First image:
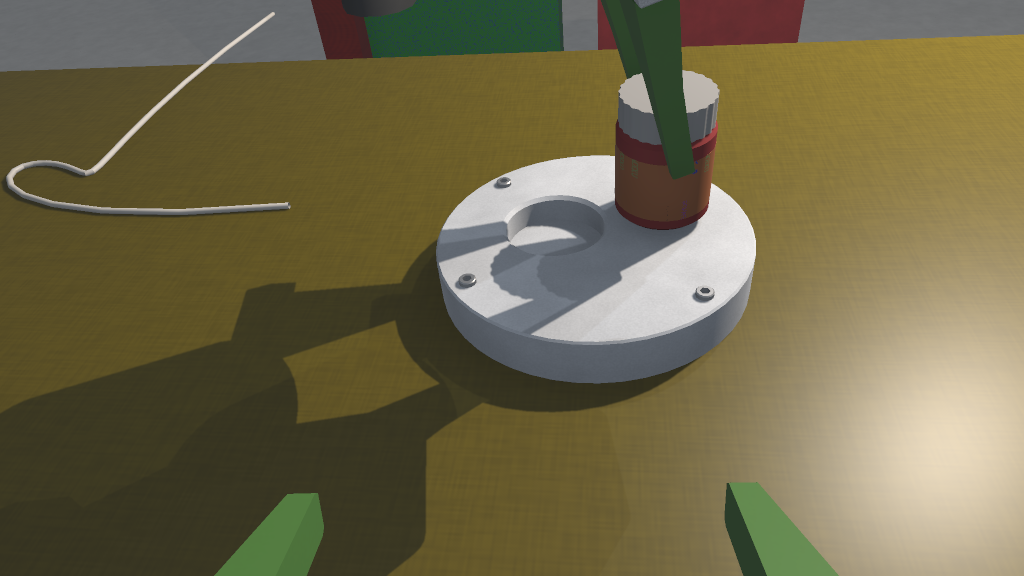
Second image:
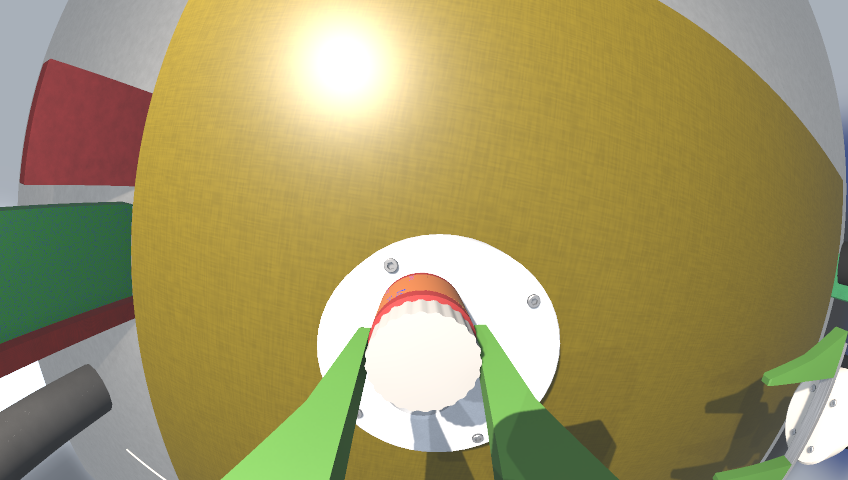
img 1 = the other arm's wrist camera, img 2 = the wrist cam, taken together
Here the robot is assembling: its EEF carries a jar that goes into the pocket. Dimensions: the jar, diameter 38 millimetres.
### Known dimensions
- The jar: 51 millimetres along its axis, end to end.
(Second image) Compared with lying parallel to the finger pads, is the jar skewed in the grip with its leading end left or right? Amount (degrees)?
Left, 3 deg
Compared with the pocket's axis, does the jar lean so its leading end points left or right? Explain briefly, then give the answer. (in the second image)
Leading end at [421, 311]
50 mm back along its center line: [423, 365]
If it were straight, that would be at [416, 364]
The difference has a component of 7.0 px right
At about 3.28 px/mm, that's 7.0 / 3.28 = 2.1 mm
Its back end leans asin(2.1 / 50) = 2° that way, so its leading end points left
So: Left
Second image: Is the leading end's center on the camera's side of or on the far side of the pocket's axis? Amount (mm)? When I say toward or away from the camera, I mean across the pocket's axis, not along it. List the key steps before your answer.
The second image: leading end at [421, 311], pocket at [421, 387]
The first image: leading end at [661, 204], pocket at [554, 223]
Let g be the gap along the axis, d the offset away from the second image's camera, and s the offset to the right in the second image
s ≈ -2.4 mm
In the second image it looks -34.6 mm out along the axis: 0.55 g + 0.83 d + 0.01 s = -34.6
In the first image it looks 5.0 mm out along the axis: 0.82 g - 0.01 d - 0.57 s = 5.0
Solving: g = 3.9 mm, d = -44.2 mm
So: Camera's side, 44.2 mm
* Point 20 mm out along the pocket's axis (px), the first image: [552, 182]
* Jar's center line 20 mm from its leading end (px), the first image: [663, 163]
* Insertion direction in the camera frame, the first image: [0.08, 0.77, 0.63]
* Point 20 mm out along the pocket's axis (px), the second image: [419, 410]
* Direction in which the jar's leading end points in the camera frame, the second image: [-0.02, -0.11, 0.99]
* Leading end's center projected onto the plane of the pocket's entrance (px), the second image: [421, 309]
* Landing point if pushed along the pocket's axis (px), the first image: [660, 212]
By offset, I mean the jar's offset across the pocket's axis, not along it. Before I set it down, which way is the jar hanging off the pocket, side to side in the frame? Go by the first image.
Right
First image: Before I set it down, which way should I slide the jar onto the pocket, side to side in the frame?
Left
